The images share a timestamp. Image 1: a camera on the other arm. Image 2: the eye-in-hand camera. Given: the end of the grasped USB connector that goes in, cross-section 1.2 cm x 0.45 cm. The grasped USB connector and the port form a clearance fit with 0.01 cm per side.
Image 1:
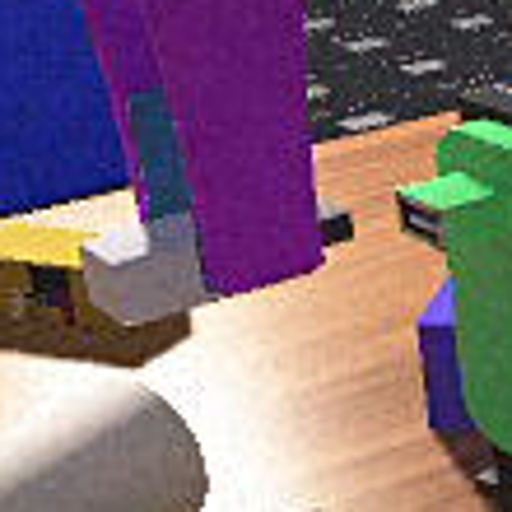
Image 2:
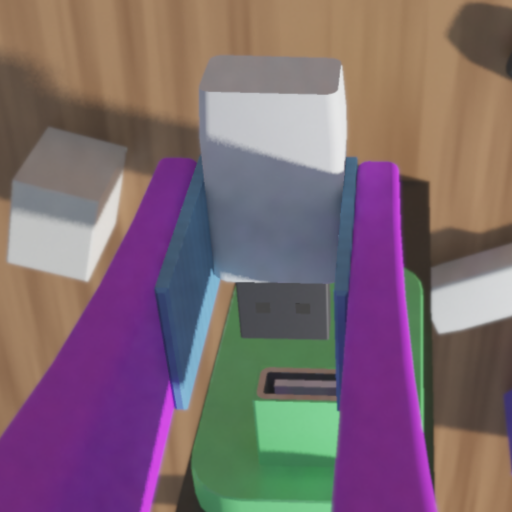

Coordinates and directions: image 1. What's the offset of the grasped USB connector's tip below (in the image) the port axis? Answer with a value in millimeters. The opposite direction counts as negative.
-4.5
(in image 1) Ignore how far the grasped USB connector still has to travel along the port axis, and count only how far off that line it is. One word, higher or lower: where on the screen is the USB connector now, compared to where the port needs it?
higher
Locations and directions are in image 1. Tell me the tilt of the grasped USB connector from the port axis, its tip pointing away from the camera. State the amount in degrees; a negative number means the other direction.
0
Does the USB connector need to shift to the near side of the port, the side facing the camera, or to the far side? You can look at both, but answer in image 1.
far
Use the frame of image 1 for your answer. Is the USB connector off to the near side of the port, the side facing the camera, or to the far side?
near
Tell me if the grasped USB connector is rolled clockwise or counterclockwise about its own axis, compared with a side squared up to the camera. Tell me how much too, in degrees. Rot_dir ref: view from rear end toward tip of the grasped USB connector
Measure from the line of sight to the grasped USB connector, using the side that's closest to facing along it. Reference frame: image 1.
Unclear from this view: probably between 41 degrees clockwise and 12 degrees clockwise. I'd look again from closer, or from another side.
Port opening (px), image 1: (420, 221)
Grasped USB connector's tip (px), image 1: (335, 217)
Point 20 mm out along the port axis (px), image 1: (312, 253)
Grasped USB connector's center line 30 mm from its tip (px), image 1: (156, 268)
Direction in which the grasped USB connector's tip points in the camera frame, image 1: [0.79, -0.29, 0.54]
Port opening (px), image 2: (305, 383)
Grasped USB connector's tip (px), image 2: (286, 329)
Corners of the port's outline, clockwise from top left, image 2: (267, 371), (346, 374), (344, 396), (262, 394)
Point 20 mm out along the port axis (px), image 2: (299, 281)
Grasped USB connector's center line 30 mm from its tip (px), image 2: (275, 139)
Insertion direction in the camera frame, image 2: [-0.02, 0.81, 0.58]
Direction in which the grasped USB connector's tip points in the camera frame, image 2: [-0.03, 0.82, 0.58]
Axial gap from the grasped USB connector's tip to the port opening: 15.8 mm
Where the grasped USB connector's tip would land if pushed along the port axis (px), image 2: (291, 409)
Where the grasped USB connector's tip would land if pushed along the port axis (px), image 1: (421, 192)
